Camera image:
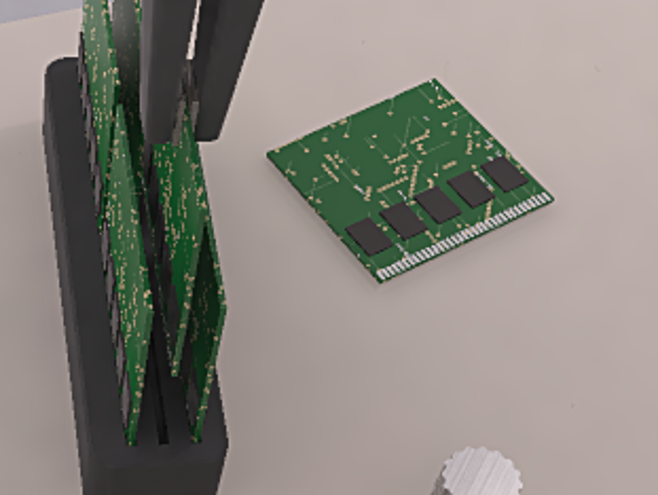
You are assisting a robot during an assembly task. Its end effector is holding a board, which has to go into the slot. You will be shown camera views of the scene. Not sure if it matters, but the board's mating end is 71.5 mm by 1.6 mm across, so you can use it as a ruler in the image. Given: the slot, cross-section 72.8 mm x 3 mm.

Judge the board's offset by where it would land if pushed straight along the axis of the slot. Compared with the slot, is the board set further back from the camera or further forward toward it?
Further back
